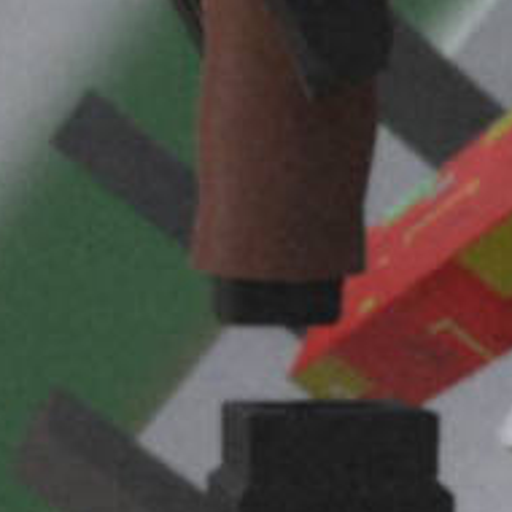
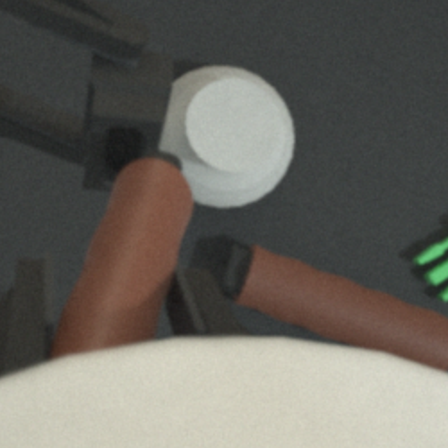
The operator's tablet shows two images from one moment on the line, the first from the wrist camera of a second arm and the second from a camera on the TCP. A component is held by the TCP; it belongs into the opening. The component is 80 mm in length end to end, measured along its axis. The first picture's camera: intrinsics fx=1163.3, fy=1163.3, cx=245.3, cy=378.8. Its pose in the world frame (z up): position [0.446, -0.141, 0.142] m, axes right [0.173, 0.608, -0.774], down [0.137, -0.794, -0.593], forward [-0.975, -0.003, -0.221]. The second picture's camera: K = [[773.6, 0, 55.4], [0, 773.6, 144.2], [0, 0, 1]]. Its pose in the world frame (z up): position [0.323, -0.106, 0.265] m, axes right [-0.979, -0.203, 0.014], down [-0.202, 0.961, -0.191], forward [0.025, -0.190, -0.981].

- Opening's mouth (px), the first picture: (327, 405)
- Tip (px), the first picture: (275, 319)
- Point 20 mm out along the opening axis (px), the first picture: (330, 236)
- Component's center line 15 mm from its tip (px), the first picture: (283, 198)
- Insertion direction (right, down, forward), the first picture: [-0.01, 1.00, 0.09]
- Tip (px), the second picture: (159, 179)
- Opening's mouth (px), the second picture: (121, 157)
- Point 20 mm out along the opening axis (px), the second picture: (116, 226)
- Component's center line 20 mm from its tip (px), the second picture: (134, 250)
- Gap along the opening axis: 0.0100 m
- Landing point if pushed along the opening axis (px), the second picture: (159, 146)
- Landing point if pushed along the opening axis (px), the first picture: (274, 399)
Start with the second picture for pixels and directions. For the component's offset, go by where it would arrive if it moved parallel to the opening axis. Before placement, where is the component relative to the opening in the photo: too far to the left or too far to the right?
It's too far to the right.
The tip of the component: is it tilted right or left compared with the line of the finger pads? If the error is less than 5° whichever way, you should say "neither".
Right
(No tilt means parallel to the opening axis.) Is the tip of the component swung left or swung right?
It's swung right.
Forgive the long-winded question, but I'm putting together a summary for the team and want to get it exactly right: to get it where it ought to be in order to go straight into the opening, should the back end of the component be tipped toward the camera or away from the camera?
Away
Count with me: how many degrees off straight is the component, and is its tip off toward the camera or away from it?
2 degrees, away from the camera.
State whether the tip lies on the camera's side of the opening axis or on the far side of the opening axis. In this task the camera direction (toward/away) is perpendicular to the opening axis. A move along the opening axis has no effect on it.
Camera's side
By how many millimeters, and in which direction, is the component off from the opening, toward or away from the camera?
3.6 mm toward the camera
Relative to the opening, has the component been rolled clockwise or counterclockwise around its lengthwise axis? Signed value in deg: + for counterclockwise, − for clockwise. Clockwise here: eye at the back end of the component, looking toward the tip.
0
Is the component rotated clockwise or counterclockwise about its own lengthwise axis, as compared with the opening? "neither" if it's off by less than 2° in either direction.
neither
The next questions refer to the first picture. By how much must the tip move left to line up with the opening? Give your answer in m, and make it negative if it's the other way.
-0.0065
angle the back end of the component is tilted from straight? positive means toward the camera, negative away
+12°
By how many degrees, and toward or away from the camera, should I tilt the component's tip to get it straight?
12 degrees, toward the camera.
